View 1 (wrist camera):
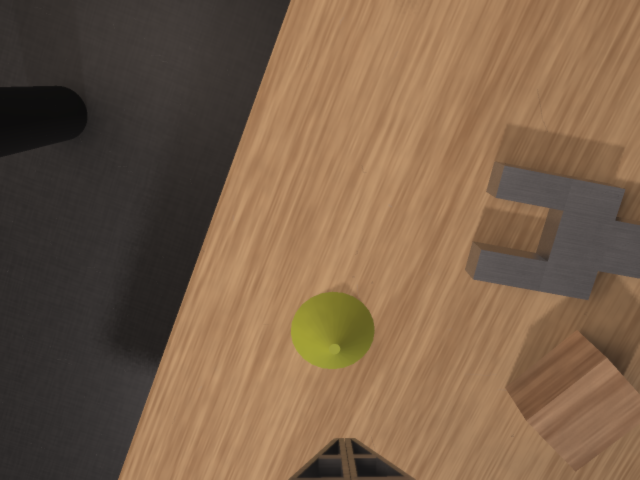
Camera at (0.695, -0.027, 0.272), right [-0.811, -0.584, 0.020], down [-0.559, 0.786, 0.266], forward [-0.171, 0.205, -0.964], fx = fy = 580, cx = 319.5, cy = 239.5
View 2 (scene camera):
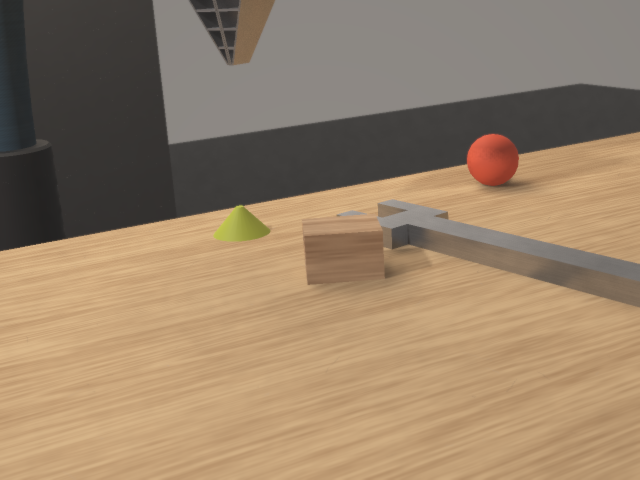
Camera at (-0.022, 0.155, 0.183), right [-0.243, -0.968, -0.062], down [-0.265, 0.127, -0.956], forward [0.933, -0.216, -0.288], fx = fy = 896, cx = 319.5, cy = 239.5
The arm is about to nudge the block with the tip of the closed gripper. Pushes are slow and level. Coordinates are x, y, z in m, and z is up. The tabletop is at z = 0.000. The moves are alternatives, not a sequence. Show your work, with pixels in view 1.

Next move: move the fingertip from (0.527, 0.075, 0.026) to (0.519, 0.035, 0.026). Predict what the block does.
Center of mass: (576, 399)
Path: (466, 459) to (531, 408)
Looking along the push, its line passes 0.019 m left of the center of mass.
Pushing on the left turns it clockwise.
Answer: It slides, and turns clockwise by about 15° (seen from above).

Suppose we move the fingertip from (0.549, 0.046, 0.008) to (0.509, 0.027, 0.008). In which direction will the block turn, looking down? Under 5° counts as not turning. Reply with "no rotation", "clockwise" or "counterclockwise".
Center of mass: (576, 399)
Path: (460, 376) to (543, 388)
The line of the push goes through the center of mass.
The fingertip meets that side 37° from head-on, so it slides along it, and the force ends up right of the center of mass.
That turns it counterclockwise.
Answer: counterclockwise

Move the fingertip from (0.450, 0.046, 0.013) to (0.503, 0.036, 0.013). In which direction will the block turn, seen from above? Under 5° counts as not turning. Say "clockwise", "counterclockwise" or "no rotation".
Center of mass: (576, 399)
Path: (606, 477) to (544, 413)
Looking along the push, its line passes 0.016 m left of the center of mass.
Pushing on the left turns it clockwise.
Answer: clockwise

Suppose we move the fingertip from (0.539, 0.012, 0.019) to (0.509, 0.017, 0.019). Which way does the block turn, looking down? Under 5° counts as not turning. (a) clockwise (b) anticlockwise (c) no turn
Center of mass: (576, 399)
Path: (527, 345) to (565, 386)
Looking along the push, its line passes 0.001 m left of the center of mass.
That leaves almost no lever to turn it.
Answer: c

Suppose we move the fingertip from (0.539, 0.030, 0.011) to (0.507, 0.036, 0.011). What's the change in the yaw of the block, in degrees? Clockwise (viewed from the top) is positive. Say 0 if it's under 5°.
Center of mass: (576, 399)
Path: (497, 366) to (536, 407)
Looking along the push, its line passes 0.018 m right of the center of mass.
Pushing on the right turns it counterclockwise.
Answer: -41
